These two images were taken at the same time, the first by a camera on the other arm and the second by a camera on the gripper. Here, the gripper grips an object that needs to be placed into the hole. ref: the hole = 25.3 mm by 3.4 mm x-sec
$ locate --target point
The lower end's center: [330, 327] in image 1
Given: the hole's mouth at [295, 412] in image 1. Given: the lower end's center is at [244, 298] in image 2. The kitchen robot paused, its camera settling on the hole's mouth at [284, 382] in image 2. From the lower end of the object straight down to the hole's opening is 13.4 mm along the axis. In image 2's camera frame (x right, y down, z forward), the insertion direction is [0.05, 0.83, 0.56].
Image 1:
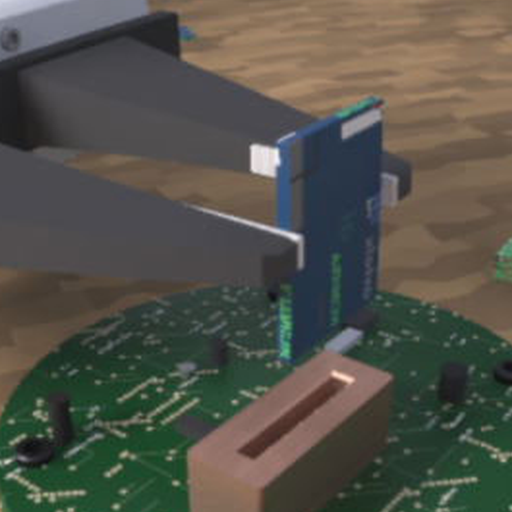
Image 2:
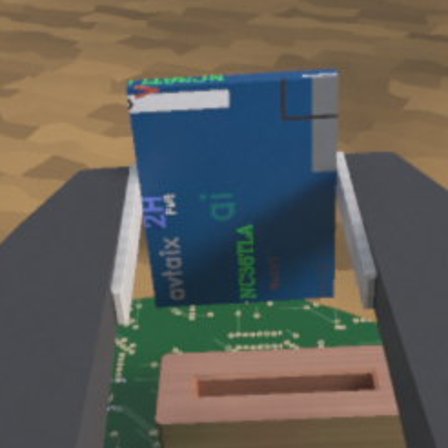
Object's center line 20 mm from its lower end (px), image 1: [332, 201]
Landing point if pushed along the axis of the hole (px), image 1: [327, 402]
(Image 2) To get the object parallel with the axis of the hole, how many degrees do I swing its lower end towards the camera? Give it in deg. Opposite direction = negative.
0
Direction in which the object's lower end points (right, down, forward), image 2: [0.05, 0.83, 0.56]
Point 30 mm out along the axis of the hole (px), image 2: [280, 202]
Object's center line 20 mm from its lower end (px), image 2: [237, 169]
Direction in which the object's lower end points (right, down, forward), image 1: [0.09, 0.84, 0.54]
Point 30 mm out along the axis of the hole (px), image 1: [297, 231]
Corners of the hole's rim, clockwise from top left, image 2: [196, 377], [372, 370], [375, 387], [195, 394]
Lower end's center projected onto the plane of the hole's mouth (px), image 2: [249, 372]
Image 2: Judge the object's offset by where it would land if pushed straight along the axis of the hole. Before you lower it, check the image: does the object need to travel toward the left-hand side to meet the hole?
No
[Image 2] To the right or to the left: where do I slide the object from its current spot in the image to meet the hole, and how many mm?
To the right, 5.0 mm
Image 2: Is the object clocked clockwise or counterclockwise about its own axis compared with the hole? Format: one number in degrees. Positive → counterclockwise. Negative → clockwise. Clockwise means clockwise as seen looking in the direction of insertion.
1
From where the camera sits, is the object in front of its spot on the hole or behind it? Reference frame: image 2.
behind
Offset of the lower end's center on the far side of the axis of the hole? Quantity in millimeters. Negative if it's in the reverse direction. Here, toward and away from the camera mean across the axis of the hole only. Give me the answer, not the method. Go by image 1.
2.8
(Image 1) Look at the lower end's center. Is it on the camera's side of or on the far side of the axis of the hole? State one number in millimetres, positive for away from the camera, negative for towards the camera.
2.8
